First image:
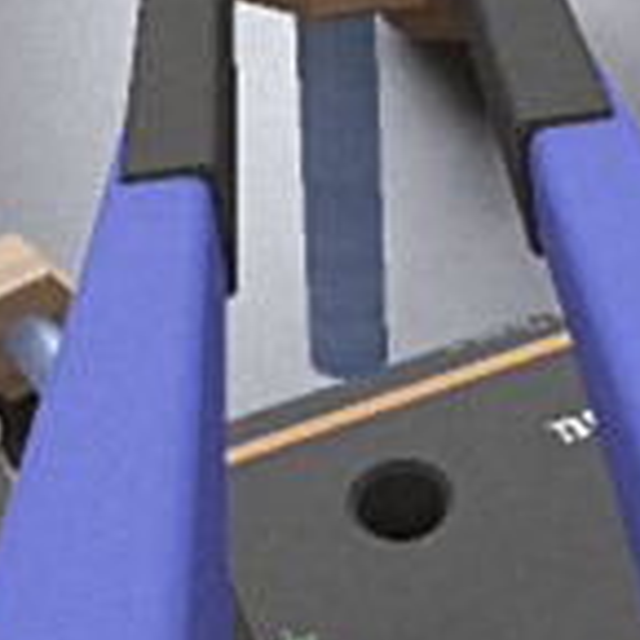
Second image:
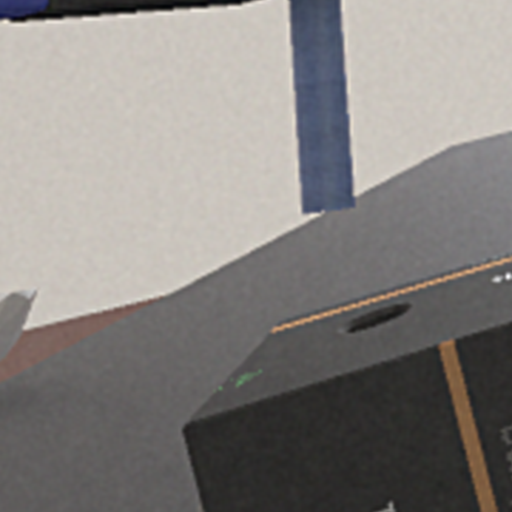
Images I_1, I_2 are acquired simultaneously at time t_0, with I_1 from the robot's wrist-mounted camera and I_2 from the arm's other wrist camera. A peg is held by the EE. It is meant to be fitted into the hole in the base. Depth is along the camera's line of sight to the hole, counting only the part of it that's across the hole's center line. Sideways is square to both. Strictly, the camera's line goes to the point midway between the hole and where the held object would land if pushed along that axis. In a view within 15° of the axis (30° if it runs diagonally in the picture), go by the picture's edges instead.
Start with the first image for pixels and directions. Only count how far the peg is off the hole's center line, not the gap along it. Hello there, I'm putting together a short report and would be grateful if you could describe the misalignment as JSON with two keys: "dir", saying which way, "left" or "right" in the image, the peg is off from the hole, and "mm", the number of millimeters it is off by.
{"dir": "left", "mm": 2.8}
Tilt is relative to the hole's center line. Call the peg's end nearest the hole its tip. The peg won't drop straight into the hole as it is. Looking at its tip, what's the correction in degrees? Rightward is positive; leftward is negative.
+6°
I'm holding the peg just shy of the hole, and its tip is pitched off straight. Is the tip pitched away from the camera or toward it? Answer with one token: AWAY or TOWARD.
TOWARD
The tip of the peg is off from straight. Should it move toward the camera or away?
away
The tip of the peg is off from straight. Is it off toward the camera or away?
toward
